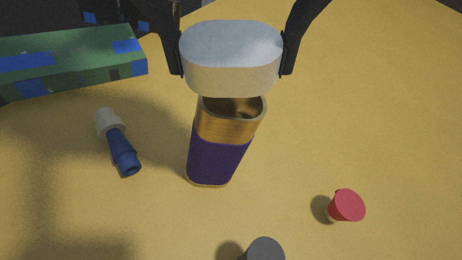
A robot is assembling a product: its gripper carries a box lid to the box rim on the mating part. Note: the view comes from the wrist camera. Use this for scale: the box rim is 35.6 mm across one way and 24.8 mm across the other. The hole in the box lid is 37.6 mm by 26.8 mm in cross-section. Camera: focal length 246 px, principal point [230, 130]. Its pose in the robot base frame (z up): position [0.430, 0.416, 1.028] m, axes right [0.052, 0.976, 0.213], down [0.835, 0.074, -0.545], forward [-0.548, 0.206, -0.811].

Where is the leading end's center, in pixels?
[231, 73]

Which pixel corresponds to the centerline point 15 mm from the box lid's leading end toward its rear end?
[231, 44]

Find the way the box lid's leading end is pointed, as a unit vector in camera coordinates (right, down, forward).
[0.00, 0.56, 0.83]

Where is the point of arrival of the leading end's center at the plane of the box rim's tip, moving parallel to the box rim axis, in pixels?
[223, 100]

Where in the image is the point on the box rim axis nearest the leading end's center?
[242, 73]

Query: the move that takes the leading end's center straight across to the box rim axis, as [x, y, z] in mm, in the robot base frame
[-1.1, 5.4, 0.0]

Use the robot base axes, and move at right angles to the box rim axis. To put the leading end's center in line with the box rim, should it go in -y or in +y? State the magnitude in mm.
+y, 5.4 mm

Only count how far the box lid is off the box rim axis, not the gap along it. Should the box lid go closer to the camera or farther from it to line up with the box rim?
Farther

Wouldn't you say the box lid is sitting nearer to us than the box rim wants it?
Yes

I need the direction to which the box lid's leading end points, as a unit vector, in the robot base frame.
[0.02, 0.21, -0.98]

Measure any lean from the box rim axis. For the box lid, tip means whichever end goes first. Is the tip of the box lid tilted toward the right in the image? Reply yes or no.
yes

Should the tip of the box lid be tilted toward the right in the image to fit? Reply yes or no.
no

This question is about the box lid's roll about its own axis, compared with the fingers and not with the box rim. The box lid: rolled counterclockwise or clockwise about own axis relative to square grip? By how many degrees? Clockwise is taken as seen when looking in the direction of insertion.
0 degrees

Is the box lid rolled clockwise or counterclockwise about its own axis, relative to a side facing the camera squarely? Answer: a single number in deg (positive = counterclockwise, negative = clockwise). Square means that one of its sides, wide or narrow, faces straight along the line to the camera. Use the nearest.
0

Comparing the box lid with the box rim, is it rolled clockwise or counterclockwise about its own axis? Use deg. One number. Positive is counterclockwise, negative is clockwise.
-1

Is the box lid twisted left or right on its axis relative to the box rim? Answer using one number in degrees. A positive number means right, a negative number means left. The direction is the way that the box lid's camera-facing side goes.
-1
